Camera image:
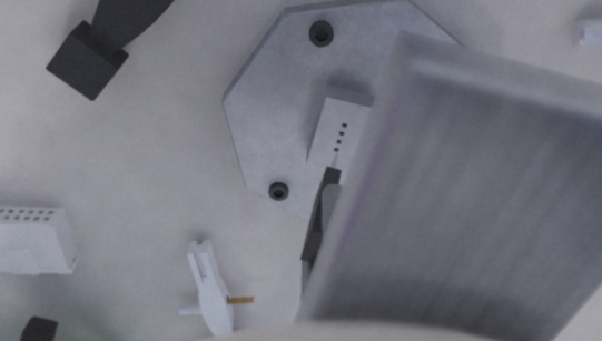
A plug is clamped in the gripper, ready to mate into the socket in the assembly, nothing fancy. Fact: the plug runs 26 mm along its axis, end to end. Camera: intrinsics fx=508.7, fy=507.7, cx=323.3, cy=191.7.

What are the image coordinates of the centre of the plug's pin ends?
(332, 165)

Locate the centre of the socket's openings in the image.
(340, 138)

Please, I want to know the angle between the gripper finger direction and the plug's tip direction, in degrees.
13°

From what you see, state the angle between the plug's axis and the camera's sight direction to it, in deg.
43°

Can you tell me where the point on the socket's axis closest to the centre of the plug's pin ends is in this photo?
(342, 162)

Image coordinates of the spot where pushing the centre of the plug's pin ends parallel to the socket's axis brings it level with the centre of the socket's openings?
(330, 141)

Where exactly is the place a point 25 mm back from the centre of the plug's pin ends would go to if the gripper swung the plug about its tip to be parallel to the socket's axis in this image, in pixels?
(335, 235)

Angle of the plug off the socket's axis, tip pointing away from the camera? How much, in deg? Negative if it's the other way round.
-7

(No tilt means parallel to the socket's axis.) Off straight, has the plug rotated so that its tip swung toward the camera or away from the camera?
Toward the camera

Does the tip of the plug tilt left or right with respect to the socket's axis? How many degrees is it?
Right, 11°

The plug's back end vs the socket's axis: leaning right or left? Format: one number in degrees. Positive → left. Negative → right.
11

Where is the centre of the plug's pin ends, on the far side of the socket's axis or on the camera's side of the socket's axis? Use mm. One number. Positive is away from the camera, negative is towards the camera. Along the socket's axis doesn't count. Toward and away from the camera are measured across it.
0.8

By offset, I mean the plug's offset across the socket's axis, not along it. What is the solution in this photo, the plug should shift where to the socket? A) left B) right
B

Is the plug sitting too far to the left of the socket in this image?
Yes

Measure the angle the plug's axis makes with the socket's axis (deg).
13°
